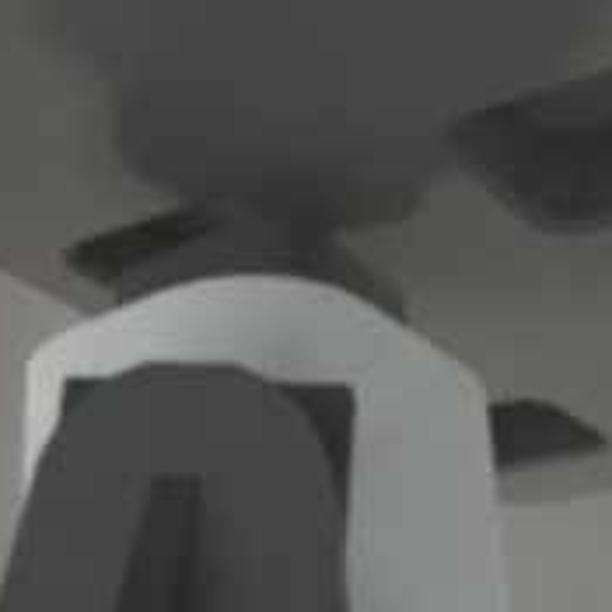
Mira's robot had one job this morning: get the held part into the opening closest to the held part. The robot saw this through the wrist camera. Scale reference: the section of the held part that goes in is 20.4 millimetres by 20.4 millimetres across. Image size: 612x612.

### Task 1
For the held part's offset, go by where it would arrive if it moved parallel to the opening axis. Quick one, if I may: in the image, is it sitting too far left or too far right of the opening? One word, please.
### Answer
right
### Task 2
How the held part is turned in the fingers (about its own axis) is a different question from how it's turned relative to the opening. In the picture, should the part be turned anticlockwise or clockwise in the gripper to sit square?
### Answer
clockwise
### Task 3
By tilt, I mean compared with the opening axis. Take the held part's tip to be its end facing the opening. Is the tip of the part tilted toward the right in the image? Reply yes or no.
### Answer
no
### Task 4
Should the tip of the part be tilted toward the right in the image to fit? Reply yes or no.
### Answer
yes
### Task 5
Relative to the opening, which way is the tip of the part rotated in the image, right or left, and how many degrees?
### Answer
Left, 4.7 degrees
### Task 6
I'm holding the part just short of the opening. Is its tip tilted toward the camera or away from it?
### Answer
Away from the camera.
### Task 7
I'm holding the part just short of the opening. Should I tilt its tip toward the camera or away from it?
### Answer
Toward the camera.
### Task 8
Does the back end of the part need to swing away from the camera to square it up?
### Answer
Yes
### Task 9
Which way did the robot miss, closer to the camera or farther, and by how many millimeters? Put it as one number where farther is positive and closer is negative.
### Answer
-9.1 mm
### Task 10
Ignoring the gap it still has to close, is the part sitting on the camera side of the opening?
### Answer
Yes
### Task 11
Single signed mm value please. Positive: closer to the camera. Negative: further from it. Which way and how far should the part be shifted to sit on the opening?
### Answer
-9.1
